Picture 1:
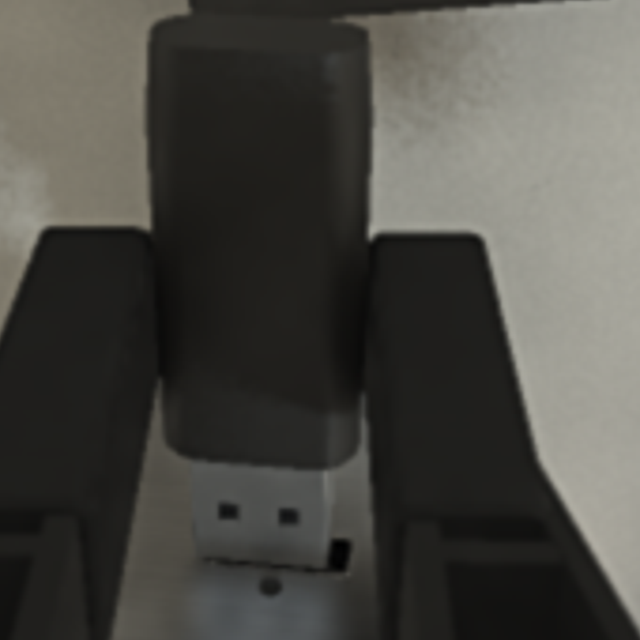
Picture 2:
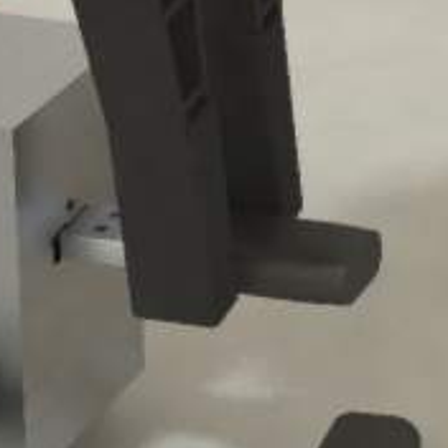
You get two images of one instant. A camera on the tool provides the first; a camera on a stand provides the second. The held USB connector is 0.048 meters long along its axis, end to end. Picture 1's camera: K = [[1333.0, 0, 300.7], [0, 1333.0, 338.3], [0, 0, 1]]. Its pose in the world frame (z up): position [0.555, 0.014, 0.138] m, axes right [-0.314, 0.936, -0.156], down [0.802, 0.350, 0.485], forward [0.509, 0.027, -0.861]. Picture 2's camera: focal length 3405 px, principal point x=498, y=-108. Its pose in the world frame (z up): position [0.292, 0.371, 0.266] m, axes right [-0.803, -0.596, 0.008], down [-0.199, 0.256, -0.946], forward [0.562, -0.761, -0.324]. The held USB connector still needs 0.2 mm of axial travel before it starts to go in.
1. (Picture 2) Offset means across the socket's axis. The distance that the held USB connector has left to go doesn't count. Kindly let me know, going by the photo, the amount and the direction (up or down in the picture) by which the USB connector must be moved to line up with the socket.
Down, 1 mm
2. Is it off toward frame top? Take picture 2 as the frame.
Yes
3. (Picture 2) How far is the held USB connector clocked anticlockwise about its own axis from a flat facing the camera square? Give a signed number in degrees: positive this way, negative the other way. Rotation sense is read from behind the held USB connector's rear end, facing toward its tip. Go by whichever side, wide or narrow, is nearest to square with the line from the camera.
28
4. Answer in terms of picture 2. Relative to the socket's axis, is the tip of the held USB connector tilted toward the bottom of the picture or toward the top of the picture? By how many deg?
Down, 1 degree
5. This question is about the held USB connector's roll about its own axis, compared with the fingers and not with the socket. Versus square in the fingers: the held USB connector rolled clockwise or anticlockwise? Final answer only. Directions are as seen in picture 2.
Clockwise
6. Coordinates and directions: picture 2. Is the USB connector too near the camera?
No
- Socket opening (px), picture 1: x=280, y=550
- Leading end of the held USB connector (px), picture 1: x=262, y=548
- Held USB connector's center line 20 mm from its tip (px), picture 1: x=261, y=360
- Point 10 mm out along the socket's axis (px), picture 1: x=281, y=459
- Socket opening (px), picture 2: x=70, y=236
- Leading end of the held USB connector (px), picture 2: x=76, y=230
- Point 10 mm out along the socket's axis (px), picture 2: x=129, y=245
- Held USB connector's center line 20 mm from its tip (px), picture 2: x=194, y=246
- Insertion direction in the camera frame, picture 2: [-0.95, -0.11, 0.30]
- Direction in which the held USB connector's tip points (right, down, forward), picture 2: [-0.95, -0.09, 0.31]
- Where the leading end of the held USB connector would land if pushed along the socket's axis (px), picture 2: x=74, y=230
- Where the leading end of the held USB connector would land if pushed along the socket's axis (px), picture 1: x=262, y=550
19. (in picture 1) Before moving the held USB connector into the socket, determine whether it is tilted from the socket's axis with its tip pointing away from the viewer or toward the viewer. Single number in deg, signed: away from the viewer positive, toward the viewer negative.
1
